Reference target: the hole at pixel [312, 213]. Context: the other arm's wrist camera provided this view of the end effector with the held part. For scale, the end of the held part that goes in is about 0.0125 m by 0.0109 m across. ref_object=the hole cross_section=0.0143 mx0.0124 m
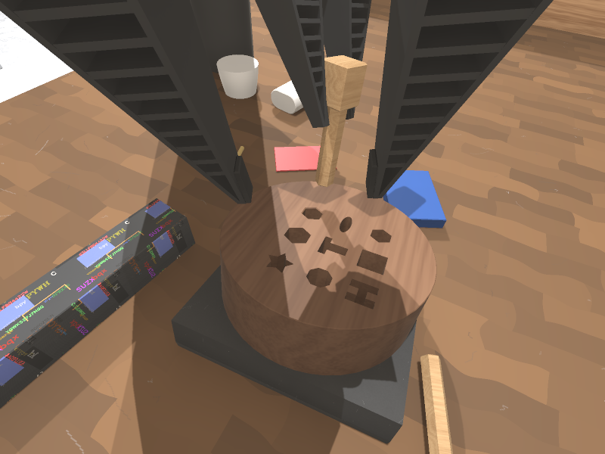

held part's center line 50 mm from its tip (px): (336, 111)
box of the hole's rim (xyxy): [302, 207, 322, 218]
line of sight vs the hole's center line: 55°
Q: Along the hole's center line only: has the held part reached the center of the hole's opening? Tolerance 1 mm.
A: no
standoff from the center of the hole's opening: 16.0 mm
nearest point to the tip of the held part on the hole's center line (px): (315, 193)
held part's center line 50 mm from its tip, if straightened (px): (337, 110)
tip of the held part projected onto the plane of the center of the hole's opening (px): (320, 201)
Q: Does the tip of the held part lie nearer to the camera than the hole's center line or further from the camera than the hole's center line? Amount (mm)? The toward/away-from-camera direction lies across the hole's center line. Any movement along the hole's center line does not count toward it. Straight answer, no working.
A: further, 15.5 mm
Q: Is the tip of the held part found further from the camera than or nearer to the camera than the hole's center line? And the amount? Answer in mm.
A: further, 15.5 mm
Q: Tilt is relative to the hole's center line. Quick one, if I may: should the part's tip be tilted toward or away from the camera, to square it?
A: Toward
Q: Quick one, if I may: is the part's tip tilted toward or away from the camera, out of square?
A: Away
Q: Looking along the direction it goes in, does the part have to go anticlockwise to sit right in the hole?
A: Yes
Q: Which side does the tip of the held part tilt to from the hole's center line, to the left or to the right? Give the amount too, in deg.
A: right, 1°
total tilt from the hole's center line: 2°
